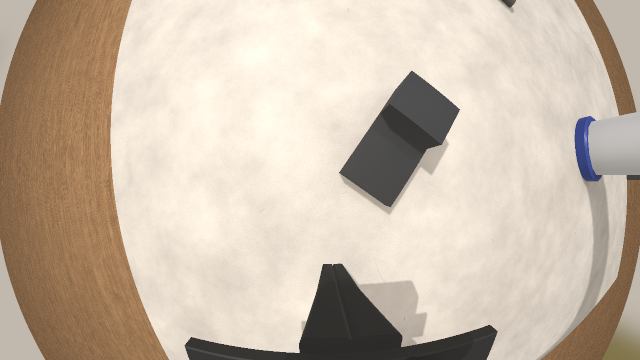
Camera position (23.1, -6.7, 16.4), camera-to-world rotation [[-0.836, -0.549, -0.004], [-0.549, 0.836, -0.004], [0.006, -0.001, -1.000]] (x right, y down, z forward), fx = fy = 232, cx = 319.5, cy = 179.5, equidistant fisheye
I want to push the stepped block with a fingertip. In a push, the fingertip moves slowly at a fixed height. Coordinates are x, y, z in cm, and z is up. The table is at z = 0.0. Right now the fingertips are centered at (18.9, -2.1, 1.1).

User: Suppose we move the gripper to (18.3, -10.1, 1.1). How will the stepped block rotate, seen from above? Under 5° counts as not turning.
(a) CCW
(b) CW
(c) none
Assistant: a
